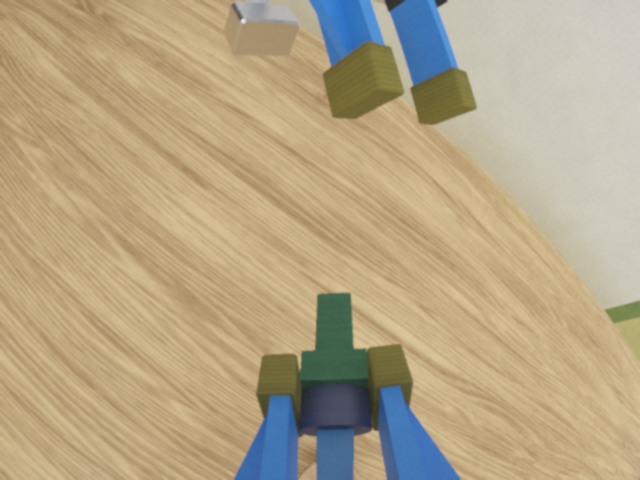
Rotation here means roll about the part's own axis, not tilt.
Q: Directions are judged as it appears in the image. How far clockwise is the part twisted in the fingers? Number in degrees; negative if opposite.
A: -1
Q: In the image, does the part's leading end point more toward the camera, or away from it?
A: away
